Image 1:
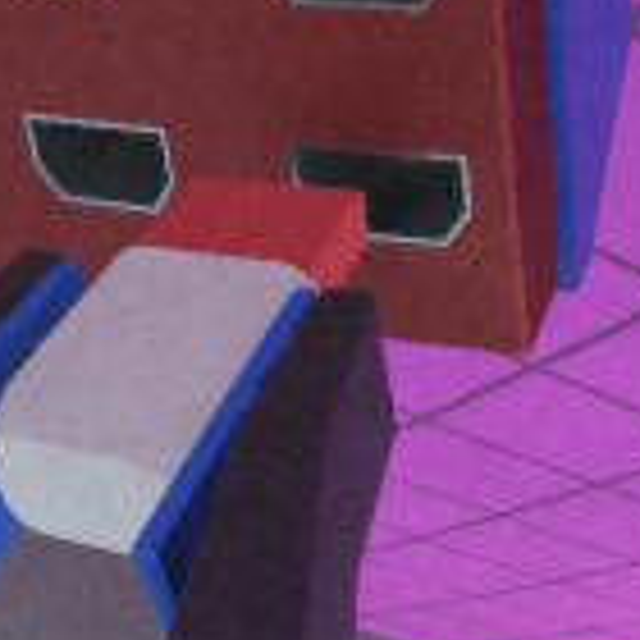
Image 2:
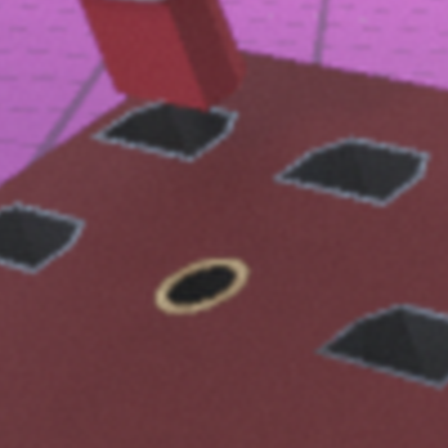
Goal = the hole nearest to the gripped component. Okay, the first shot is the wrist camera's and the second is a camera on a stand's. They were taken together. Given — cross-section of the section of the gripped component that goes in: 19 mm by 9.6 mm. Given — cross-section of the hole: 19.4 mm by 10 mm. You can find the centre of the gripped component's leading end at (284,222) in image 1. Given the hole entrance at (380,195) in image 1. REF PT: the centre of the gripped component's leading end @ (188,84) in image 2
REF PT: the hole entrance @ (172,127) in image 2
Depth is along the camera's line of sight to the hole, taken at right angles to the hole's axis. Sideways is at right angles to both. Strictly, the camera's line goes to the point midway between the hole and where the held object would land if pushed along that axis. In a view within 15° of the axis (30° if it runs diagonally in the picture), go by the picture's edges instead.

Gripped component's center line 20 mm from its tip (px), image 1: (205,331)
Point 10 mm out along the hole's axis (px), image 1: (346,243)
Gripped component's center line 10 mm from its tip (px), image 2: (161,16)
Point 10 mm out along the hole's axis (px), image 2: (147,61)
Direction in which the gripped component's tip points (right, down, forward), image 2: [0.29, 0.84, 0.46]
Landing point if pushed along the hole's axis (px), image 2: (208,137)
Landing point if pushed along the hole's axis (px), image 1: (314,185)
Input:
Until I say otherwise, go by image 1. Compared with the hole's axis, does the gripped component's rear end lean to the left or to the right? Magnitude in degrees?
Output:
1 deg right
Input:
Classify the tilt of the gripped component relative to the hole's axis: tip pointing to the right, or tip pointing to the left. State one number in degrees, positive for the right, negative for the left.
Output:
-1
